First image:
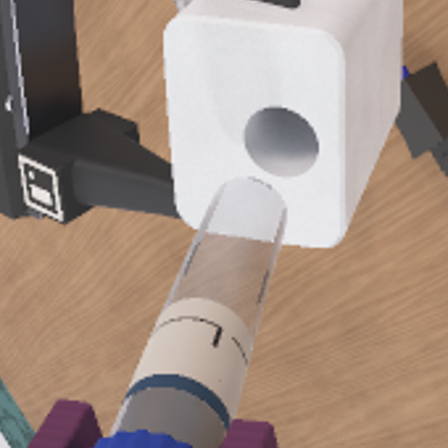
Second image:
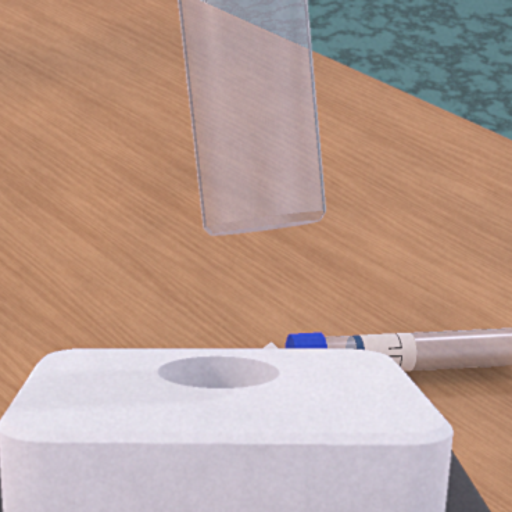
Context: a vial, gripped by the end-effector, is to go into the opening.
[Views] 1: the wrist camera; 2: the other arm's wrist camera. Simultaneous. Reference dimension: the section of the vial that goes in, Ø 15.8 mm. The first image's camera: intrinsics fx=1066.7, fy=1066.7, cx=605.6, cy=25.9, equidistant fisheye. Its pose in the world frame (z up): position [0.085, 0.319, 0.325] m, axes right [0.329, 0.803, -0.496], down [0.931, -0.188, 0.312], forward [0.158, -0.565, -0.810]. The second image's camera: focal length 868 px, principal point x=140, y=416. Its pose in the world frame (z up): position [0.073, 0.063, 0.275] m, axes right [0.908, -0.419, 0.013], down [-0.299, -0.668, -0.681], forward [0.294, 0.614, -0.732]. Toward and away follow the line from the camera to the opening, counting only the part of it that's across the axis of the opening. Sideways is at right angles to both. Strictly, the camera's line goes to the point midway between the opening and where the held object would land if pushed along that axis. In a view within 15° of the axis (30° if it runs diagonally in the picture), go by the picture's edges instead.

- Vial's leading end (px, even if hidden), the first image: x=249, y=212
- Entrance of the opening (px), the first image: x=280, y=142
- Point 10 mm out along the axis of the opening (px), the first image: x=266, y=165
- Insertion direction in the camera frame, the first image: [0.02, -0.36, 0.93]
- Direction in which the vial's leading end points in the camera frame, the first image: [-0.15, -0.25, 0.95]
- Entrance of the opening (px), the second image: x=218, y=371
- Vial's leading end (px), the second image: x=264, y=228
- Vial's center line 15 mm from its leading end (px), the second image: x=252, y=108
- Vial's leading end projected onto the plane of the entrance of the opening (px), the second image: x=260, y=373
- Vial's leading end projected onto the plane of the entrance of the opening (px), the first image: x=277, y=165

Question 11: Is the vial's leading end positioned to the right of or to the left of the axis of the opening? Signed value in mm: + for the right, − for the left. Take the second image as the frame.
5.8

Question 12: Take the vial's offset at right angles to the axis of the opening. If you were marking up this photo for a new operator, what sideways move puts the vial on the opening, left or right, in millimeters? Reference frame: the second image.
Left, 5.8 mm

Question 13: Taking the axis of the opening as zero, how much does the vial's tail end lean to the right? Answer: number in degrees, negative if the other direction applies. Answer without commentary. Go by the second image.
-7

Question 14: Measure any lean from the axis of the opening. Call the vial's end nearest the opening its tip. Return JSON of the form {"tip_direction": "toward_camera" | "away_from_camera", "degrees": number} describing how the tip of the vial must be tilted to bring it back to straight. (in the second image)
{"tip_direction": "away_from_camera", "degrees": 9}

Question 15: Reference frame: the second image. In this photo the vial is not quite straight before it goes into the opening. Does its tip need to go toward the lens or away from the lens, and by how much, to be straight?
Away from the lens, 9°

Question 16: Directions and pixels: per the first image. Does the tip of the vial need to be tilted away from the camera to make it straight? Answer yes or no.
no
